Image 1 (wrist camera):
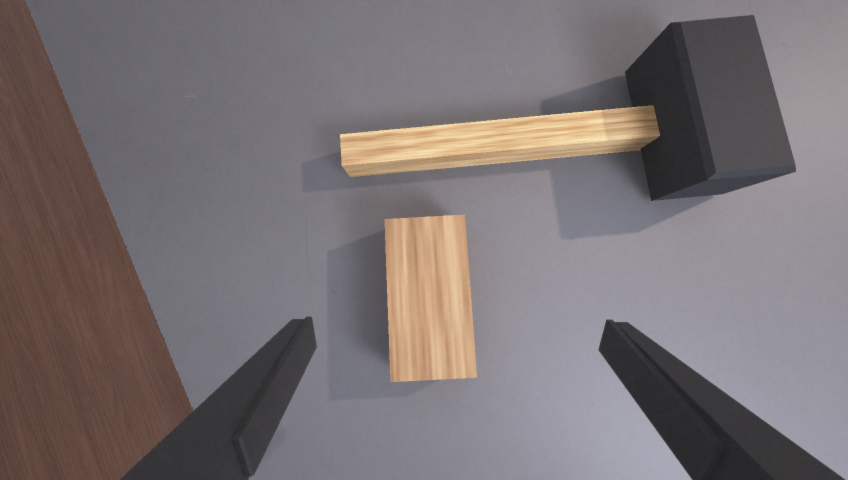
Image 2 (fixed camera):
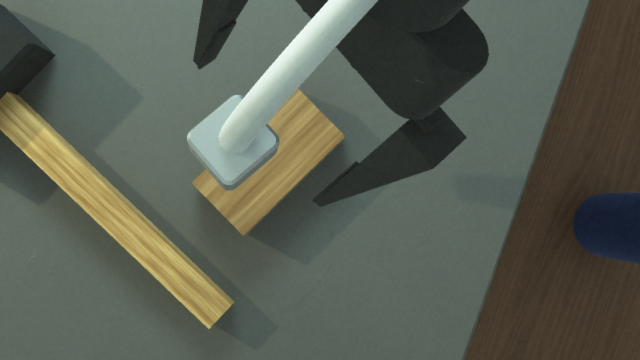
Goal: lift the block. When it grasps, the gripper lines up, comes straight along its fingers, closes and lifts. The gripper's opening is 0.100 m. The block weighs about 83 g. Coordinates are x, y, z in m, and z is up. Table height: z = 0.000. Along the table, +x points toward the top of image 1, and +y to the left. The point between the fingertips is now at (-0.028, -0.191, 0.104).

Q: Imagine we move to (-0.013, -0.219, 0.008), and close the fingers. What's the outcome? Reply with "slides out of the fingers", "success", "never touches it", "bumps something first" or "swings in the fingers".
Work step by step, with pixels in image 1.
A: Open fingertips: (410, 286) and (561, 287)
Their height above the table: 0.008 m
Way in: a finger hits the block at (404, 318).
Answer: bumps something first
